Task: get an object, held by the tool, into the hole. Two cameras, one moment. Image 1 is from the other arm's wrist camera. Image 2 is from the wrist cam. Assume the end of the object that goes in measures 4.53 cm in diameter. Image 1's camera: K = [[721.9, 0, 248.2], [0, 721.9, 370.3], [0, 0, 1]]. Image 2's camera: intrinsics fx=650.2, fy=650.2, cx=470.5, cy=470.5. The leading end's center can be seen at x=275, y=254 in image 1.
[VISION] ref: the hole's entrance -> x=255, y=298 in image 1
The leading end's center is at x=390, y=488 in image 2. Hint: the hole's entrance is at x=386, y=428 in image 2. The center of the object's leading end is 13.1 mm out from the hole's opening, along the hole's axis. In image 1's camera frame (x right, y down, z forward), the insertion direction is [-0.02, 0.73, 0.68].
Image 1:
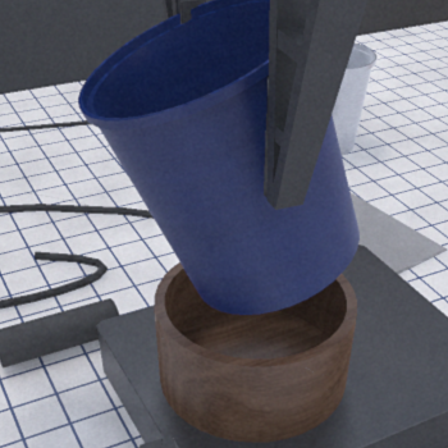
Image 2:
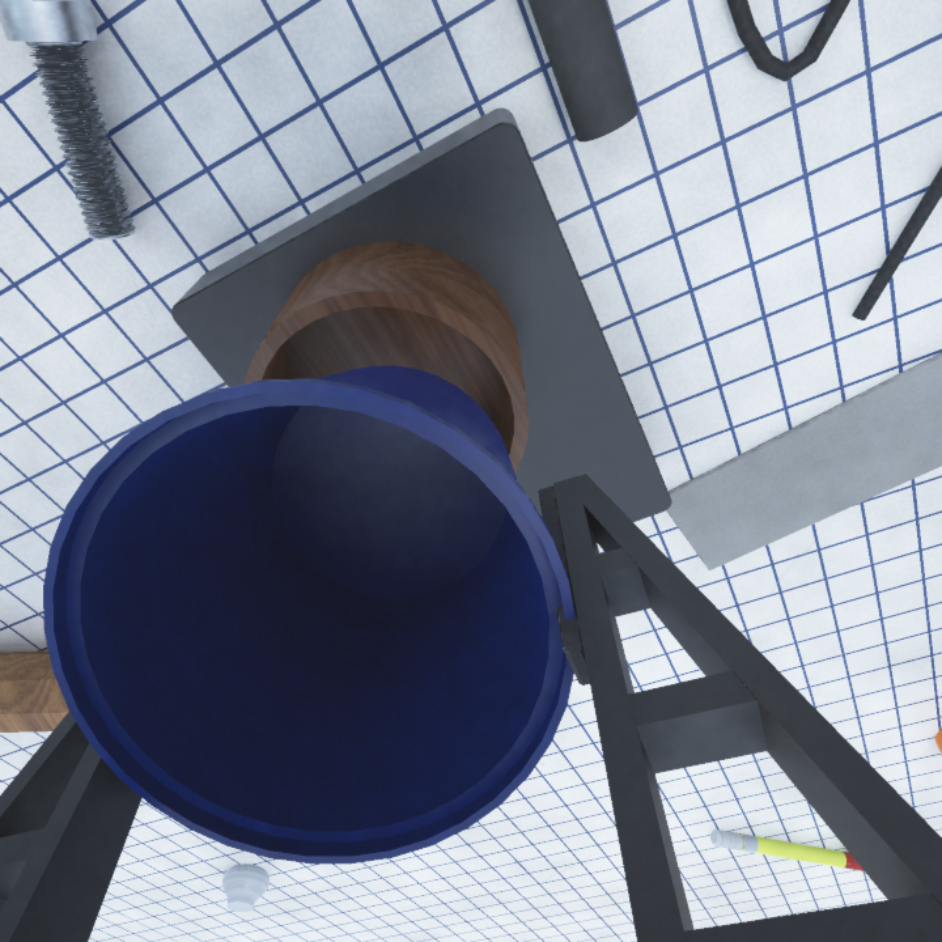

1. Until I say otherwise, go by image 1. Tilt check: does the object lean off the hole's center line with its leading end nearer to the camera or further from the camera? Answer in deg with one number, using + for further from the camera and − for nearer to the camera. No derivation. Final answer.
3

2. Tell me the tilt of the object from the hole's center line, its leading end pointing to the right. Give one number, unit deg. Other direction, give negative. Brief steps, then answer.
Leading end at x=275, y=254
50 mm back along its center line: x=203, y=77
If it were straight, that would be at x=286, y=60
The difference has a component of 82.5 px to the left
At about 4.59 px/mm, that's 82.5 / 4.59 = 18.0 mm
Its back end leans asin(18.0 / 50) = 21° that way, so its leading end points to the right
Final answer: 21
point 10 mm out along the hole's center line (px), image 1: x=257, y=268
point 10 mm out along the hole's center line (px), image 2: x=381, y=457
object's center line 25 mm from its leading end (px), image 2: x=365, y=537
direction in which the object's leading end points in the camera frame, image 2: [0.03, -0.26, 0.97]
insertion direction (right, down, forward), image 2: [0.00, -0.59, 0.81]
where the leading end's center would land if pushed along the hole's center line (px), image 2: x=396, y=448
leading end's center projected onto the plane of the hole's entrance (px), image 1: x=273, y=294
